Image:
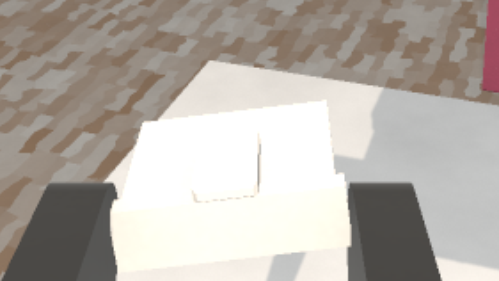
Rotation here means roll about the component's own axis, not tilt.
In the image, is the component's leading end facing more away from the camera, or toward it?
Away

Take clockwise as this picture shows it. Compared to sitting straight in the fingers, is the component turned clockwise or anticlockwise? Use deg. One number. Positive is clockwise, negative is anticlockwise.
-7

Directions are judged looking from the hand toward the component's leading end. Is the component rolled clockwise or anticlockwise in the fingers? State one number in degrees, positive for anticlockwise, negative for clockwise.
7
